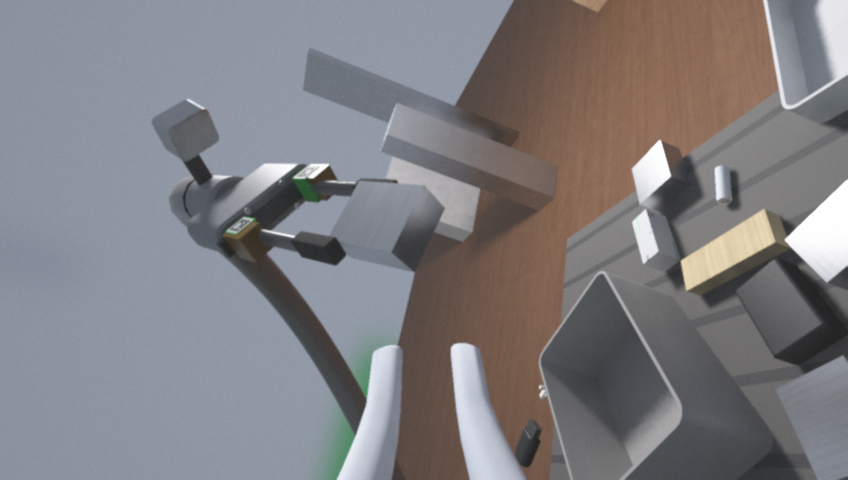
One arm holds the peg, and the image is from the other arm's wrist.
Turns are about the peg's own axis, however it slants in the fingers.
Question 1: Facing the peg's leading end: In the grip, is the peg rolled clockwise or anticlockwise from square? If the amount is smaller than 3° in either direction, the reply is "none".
Anticlockwise
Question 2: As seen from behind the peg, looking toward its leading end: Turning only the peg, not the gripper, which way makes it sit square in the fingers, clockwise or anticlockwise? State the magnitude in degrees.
20° anticlockwise
